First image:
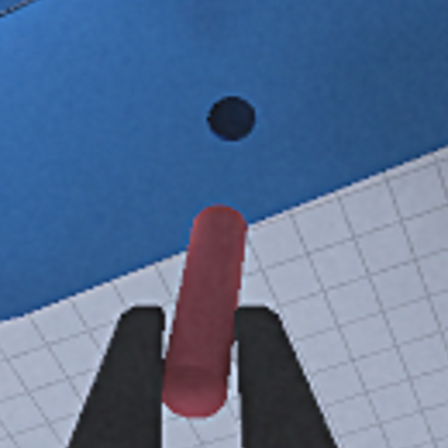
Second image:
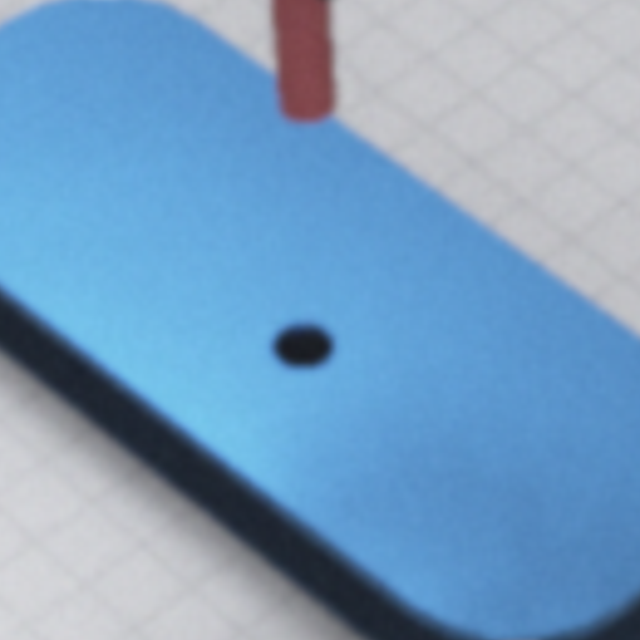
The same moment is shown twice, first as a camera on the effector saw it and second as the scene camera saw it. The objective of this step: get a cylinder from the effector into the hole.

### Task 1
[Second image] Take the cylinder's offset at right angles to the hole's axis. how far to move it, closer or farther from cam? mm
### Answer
closer, 3.8 mm
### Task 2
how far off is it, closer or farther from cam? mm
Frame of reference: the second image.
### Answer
farther, 3.8 mm
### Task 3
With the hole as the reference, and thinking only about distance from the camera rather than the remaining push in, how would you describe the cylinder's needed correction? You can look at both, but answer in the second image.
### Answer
Closer to the camera
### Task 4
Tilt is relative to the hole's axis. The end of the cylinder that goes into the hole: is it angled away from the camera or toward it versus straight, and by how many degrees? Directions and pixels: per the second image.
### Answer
Toward the camera, 6°
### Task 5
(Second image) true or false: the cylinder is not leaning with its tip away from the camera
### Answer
true
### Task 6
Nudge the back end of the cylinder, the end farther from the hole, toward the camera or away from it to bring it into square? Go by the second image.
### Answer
Toward the camera
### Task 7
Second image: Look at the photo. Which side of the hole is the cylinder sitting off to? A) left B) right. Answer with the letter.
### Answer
B
